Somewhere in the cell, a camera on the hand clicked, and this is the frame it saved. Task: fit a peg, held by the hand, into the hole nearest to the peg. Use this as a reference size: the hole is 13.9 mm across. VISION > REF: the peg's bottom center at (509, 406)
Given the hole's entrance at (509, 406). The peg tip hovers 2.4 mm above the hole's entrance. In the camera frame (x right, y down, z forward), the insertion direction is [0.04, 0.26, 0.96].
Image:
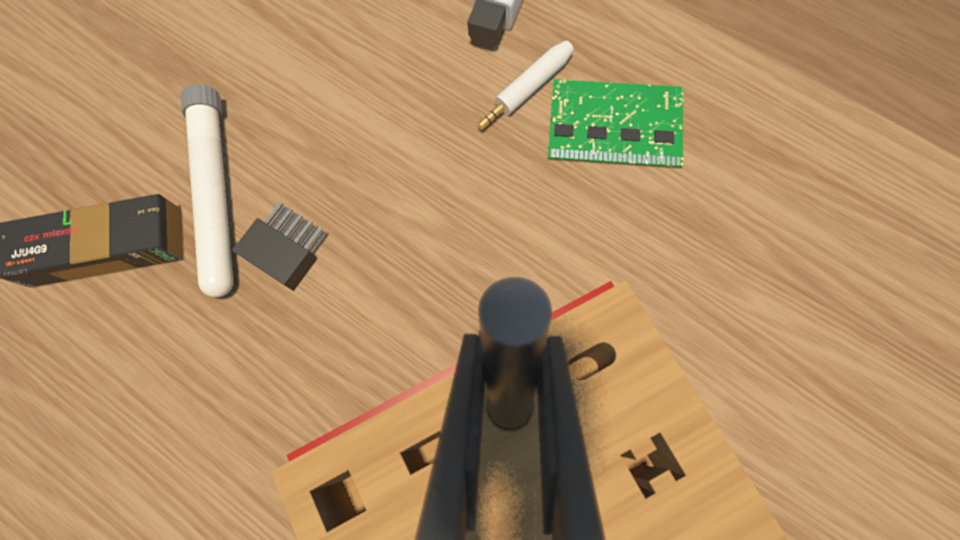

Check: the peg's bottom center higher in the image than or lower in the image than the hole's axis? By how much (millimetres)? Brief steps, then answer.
Bottom at (509, 406), hole at (509, 406)
Gap along the axis ≈ 2.4 mm
Pushed straight in, it lands at (509, 406)
Its miss has a component of 0.1 px down in the image
Scale that way ≈ 3.41 px/mm
Offset = 0.1 / 3.41 = 0.0 mm
Answer: 0.0 mm
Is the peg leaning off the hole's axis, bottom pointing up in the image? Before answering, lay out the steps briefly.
Bottom at (509, 406)
50 mm back along its center line: (512, 354)
If it were straight, that would be at (511, 395)
The difference has a component of 41.0 px up in the image
At about 4.68 px/mm, that's 41.0 / 4.68 = 8.8 mm
Its top leans asin(8.8 / 50) = 10° that way, so its bottom points down in the image
Answer: no
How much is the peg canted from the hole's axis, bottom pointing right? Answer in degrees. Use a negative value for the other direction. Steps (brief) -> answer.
Bottom at (509, 406)
50 mm back along its center line: (512, 354)
If it were straight, that would be at (511, 395)
The difference has a component of 1.3 px right
At about 4.64 px/mm, that's 1.3 / 4.64 = 0.3 mm
Its top leans asin(0.3 / 50) = 0° that way
Answer: 0
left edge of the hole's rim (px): (486, 406)
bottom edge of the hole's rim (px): (510, 430)
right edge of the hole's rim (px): (532, 406)
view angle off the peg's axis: 13°
